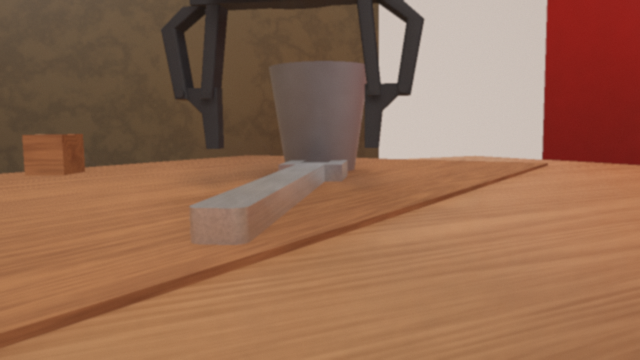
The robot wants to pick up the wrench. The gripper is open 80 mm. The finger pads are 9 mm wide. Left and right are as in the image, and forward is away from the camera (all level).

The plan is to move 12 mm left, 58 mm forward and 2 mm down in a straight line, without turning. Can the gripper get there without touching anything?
Yes
